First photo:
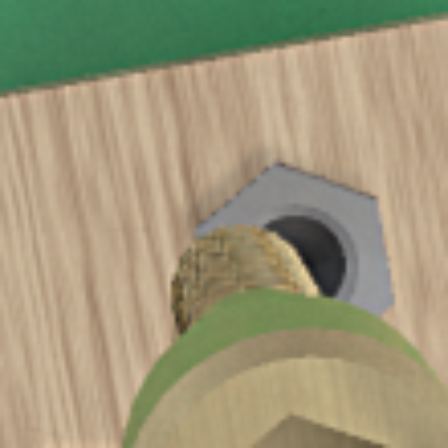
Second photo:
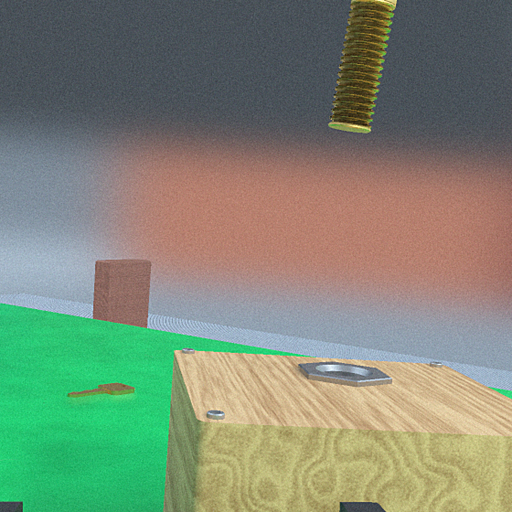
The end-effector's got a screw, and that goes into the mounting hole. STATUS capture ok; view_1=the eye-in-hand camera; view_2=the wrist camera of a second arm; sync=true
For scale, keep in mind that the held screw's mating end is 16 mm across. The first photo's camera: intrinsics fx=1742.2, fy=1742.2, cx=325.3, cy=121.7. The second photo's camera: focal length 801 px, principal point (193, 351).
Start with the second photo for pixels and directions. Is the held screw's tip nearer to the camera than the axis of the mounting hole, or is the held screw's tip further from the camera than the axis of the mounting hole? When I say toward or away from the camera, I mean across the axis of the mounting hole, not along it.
Further
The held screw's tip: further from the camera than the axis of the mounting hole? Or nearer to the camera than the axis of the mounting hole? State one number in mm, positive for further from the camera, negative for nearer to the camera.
9.4
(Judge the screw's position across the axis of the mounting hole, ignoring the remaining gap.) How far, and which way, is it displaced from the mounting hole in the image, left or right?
7.2 mm left
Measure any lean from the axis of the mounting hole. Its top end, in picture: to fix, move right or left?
left
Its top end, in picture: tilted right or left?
right
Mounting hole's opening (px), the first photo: (295, 267)
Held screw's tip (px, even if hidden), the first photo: (238, 290)
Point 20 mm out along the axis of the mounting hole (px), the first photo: (294, 286)
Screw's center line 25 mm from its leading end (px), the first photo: (251, 333)
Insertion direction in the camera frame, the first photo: [-0.01, -0.06, 1.00]
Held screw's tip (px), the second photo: (349, 129)
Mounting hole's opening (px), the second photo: (344, 370)
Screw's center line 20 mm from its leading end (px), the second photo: (360, 71)
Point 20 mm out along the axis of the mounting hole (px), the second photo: (349, 316)
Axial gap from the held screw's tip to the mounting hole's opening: 86.5 mm
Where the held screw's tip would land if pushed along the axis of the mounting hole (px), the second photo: (325, 363)
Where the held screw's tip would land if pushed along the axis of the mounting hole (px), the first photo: (257, 206)
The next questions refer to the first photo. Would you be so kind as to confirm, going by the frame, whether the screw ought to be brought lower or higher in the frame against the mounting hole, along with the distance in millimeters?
Lower, 10.1 mm
